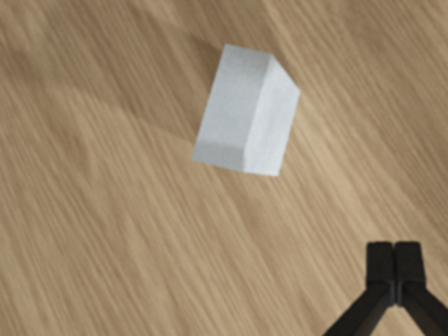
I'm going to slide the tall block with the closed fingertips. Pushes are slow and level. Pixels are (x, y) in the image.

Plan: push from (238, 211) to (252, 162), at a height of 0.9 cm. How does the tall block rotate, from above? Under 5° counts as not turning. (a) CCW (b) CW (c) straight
c
